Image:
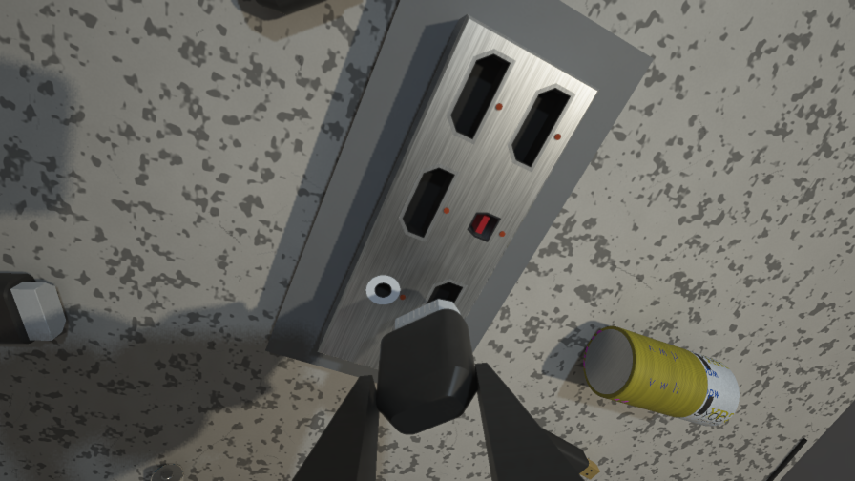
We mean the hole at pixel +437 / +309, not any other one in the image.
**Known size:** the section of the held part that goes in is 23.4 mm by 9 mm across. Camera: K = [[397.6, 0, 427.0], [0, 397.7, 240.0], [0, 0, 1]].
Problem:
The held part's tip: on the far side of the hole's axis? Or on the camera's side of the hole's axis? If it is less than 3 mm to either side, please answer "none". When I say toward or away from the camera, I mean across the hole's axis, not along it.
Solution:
Camera's side
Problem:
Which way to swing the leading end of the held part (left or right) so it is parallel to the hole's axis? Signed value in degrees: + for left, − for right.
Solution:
+4
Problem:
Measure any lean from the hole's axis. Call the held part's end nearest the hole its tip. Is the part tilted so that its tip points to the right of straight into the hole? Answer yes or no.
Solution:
yes
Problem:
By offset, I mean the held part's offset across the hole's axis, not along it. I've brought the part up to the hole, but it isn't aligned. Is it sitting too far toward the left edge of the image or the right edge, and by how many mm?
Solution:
The left edge, 5.4 mm
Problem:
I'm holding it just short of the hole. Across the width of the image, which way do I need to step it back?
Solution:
To the right.
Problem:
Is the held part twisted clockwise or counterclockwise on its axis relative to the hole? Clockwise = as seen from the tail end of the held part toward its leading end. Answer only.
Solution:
Clockwise
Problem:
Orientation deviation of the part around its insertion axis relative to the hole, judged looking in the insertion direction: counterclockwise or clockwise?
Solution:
clockwise
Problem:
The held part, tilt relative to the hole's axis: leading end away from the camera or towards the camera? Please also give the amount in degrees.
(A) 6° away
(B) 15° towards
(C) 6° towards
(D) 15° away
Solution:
C
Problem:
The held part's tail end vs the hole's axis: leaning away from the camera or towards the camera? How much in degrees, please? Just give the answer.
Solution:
Away, 6°
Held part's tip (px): (423, 317)
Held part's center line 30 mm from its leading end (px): (426, 392)
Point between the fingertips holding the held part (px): (425, 382)
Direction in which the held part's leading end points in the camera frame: [-0.04, -0.51, 0.86]
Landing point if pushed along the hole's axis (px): (420, 298)
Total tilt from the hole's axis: 8°
